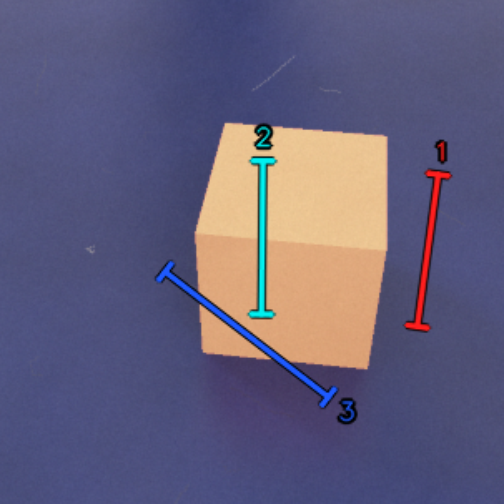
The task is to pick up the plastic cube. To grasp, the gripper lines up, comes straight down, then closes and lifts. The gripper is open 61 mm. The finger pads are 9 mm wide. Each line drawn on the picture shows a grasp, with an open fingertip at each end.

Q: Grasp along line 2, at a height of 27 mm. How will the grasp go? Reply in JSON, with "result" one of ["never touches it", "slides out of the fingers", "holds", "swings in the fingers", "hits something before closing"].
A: {"result": "holds"}
